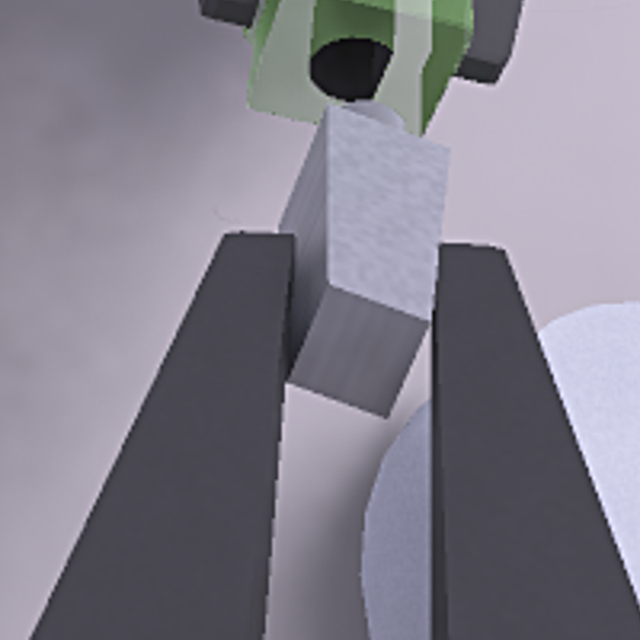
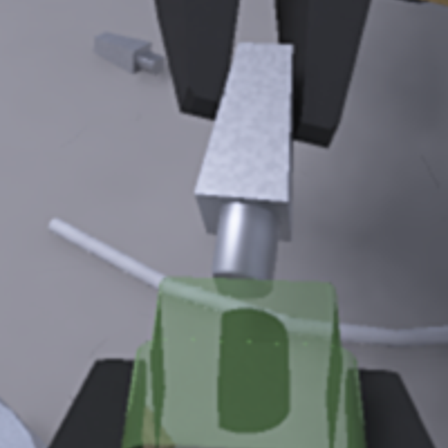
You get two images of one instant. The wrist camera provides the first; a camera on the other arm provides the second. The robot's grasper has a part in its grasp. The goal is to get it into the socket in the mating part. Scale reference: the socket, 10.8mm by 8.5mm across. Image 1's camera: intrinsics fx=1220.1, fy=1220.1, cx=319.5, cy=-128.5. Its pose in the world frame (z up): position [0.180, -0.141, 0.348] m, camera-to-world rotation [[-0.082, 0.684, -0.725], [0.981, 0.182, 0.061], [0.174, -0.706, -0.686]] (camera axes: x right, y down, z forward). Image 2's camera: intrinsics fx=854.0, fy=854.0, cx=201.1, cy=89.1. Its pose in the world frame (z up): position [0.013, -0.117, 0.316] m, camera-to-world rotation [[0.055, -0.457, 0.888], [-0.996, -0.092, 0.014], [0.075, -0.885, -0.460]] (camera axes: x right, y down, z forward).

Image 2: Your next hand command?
Swing the part's tail end 6 degrees to the left and 25 degrees further from the camera, pivoting on its tip. Roll it 4 degrees anticlockwise, as seen from its tail end. Shift the part 1.6 mm to the right and 0.7 mm nearer to the camera. Then slide it straight in.
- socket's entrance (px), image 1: (355, 71)
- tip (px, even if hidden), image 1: (365, 143)
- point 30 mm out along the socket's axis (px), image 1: (342, 308)
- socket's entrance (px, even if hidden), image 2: (246, 337)
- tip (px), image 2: (235, 286)
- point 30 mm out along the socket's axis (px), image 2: (249, 187)
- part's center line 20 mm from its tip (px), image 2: (253, 158)
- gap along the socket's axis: 9.4 mm
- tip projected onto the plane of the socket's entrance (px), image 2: (233, 340)
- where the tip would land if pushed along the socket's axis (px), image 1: (368, 78)
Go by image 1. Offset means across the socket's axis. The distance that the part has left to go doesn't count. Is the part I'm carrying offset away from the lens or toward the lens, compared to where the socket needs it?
It's offset away from the lens.
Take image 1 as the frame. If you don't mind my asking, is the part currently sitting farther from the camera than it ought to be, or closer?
farther
